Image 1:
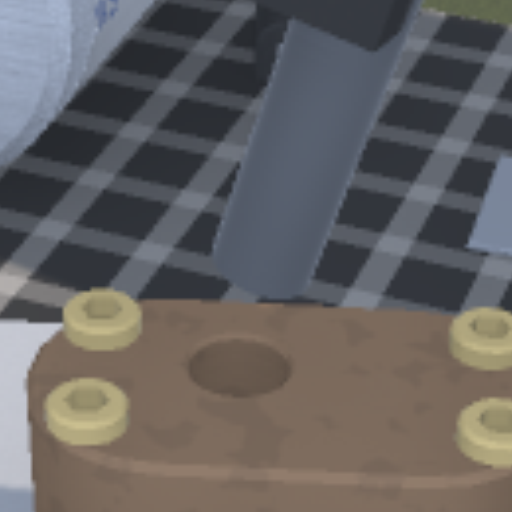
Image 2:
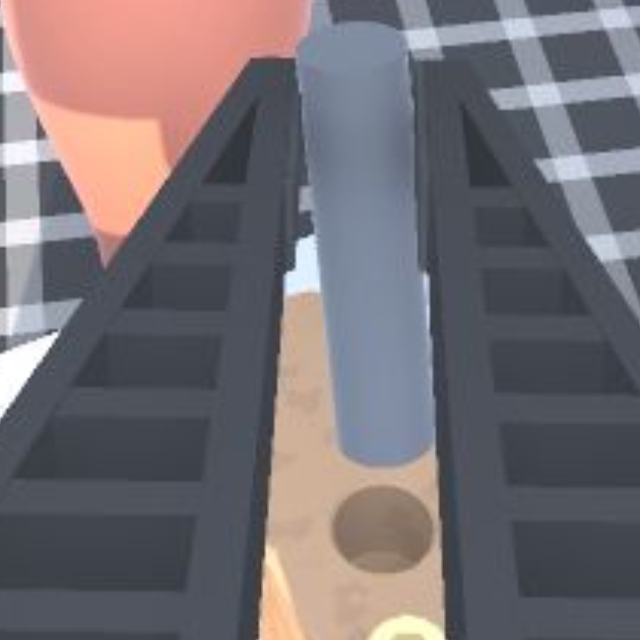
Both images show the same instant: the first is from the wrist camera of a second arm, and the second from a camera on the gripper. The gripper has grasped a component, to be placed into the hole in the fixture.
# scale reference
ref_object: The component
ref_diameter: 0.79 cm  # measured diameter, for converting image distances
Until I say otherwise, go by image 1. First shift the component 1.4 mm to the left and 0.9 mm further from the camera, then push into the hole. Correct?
No. Tilt the component's rear end 15° to the left and 2° further from the camera, pivoting on its lower end. Then make that move, and push it straight in.
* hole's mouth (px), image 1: (238, 364)
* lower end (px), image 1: (261, 265)
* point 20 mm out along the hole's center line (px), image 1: (248, 132)
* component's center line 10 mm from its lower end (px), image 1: (302, 152)
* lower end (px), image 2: (386, 434)
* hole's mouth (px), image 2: (383, 525)
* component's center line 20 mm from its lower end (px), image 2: (366, 215)
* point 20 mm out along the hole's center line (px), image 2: (388, 365)
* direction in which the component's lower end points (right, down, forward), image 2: [0.08, 0.92, 0.39]
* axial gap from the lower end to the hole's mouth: 9.6 mm
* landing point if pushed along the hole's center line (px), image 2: (384, 507)
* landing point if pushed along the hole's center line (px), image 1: (256, 371)
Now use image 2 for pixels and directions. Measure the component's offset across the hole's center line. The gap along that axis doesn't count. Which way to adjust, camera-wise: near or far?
Near.
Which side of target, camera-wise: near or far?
Far.
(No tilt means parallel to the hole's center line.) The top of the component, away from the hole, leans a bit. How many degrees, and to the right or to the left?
6° to the left
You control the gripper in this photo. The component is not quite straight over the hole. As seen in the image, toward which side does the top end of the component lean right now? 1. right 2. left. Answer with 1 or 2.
2
